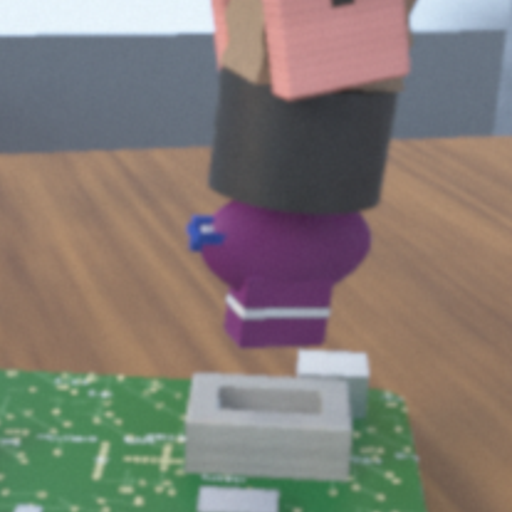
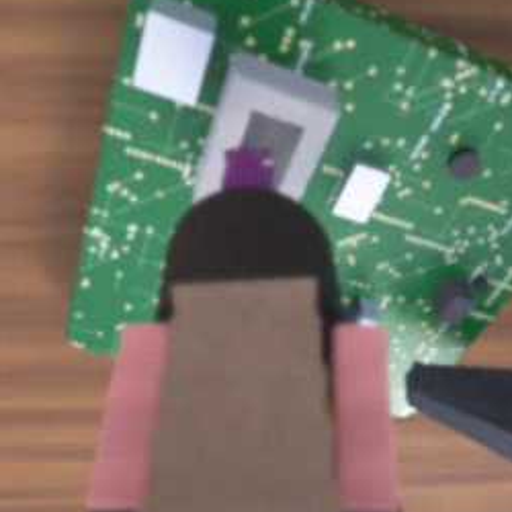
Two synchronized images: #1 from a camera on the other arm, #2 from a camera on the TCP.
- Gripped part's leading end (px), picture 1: (273, 339)
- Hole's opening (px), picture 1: (269, 398)
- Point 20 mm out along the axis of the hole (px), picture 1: (277, 266)
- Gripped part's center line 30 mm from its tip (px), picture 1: (303, 128)
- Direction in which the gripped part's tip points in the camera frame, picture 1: [-0.12, 0.90, 0.41]
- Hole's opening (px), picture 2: (262, 161)
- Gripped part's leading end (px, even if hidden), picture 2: (251, 188)
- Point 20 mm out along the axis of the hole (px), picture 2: (263, 240)
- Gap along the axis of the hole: 8.5 mm
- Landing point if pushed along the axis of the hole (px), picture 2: (251, 157)
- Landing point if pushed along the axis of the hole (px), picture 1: (270, 393)

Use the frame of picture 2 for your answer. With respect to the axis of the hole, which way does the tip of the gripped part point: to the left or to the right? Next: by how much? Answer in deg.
Left, 0.4°

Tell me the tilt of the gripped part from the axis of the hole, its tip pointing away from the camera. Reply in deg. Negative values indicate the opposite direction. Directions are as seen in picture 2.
+4.8

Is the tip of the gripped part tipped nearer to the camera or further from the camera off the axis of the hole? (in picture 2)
Further

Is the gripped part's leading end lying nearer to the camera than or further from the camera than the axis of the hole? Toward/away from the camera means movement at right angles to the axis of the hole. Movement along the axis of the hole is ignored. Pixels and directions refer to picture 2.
Nearer

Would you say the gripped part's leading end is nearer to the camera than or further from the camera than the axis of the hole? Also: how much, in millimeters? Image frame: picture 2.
Nearer, 0.6 mm

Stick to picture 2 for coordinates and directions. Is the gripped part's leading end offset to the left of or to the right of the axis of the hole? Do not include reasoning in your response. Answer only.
Left

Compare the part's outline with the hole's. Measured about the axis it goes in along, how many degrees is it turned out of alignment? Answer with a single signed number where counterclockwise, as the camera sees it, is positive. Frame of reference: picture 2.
+22.8 degrees

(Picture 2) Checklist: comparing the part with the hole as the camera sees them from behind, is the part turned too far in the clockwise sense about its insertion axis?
No

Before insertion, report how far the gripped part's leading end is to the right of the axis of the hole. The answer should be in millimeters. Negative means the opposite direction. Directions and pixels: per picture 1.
0.0
